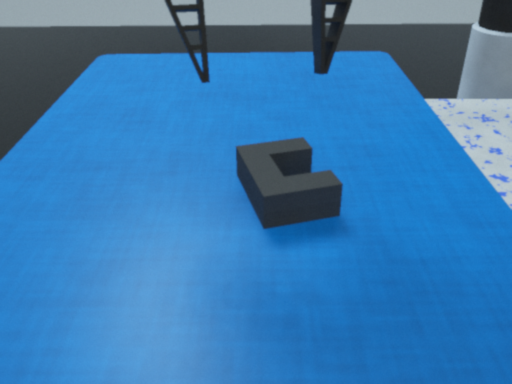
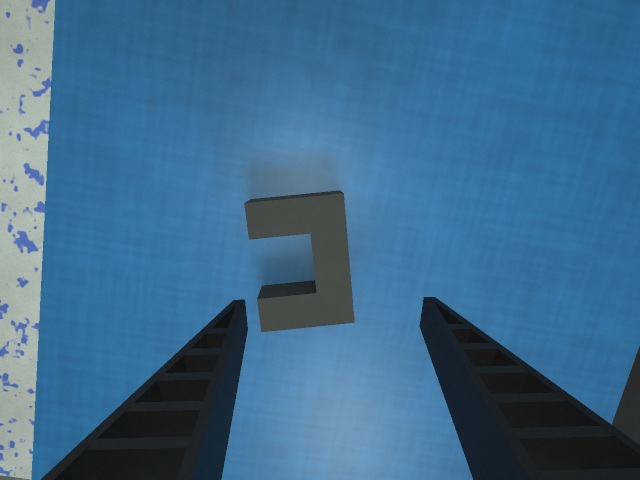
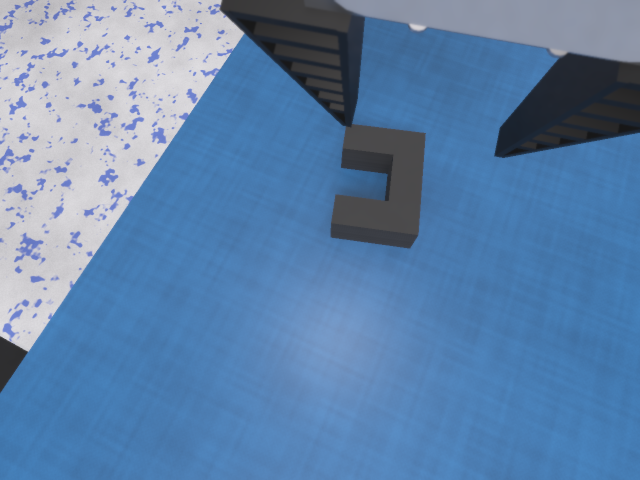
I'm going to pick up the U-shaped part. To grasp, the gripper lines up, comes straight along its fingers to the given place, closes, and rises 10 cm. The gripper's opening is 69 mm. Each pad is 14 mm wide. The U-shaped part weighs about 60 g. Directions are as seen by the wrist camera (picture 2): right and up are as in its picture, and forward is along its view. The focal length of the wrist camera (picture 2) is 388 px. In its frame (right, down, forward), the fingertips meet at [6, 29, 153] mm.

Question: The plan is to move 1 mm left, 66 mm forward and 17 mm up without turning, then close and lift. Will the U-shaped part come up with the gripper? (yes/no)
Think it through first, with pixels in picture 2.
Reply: Open fingertips: [267, 262] and [389, 260]
Their height above the table: 17 mm
Way in: clear.
The fingers overlap it by 10 mm from their tips.
Width at the pads: 20 mm
Once gripped, the pads press on it head-on.
Weight: about 60 g
Center of mass: [308, 258]
The pads can hold that.
Answer: yes
